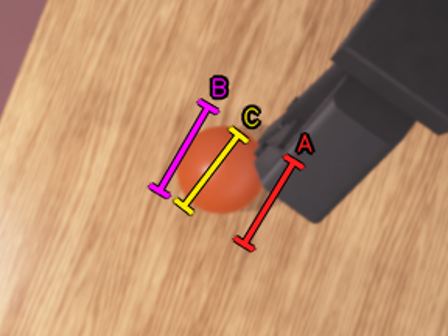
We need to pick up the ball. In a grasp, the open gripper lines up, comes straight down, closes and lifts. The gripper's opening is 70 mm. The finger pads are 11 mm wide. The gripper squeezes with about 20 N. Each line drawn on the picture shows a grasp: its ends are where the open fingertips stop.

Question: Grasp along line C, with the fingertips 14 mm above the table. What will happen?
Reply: It's held firmly, and lifts cleanly.
